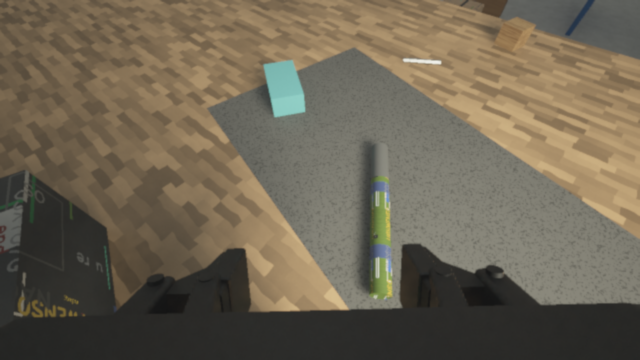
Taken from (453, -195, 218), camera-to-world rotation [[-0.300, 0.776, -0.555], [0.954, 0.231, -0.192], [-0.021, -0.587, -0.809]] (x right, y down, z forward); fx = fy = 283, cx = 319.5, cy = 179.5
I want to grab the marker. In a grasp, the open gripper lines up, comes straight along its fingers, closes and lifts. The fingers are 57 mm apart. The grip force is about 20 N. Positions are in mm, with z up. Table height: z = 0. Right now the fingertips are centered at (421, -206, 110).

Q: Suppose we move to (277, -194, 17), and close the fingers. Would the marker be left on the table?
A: No.

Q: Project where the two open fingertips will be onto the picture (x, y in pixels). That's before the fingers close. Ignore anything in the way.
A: (352, 159) and (414, 157)
